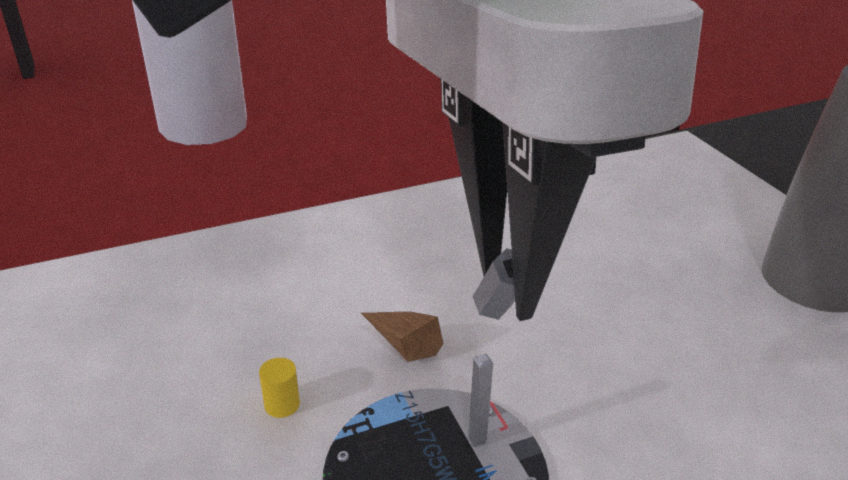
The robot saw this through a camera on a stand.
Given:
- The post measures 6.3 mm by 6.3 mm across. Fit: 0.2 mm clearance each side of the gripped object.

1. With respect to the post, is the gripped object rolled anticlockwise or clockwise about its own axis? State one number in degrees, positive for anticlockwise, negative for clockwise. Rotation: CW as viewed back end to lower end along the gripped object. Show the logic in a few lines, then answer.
Across its lower end, its midline runs from (485, 285) to (498, 319)
Matched to the post, that would run from (484, 285) to (498, 318)
So it's rolled about 1° clockwise
=> -1
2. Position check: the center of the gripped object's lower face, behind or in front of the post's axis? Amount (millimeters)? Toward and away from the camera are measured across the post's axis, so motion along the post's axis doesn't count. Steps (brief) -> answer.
Lower end at (491, 301), post at (483, 358)
Gap along the axis ≈ 31.9 mm
Pushed straight on, it lands at (486, 362)
Its miss has a component of 4.2 px toward the viewer
Scale that way ≈ 1.73 px/mm
Offset = 4.2 / 1.73 = 2.4 mm
=> In front, 2.4 mm
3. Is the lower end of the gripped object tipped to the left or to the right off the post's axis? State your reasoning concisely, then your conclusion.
Lower end at (491, 301)
20 mm back along its center line: (505, 280)
If it were straight, that would be at (494, 259)
The difference has a component of 12.2 px to the right
At about 2.78 px/mm, that's 12.2 / 2.78 = 4.4 mm
Its back end leans asin(4.4 / 20) = 13° that way, so its lower end points to the left
=> Left
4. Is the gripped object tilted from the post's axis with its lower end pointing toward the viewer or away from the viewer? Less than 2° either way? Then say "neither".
Away
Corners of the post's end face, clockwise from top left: (475, 355), (486, 352), (492, 360), (480, 364)
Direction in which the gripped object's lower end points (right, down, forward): [-0.17, 0.46, 0.87]
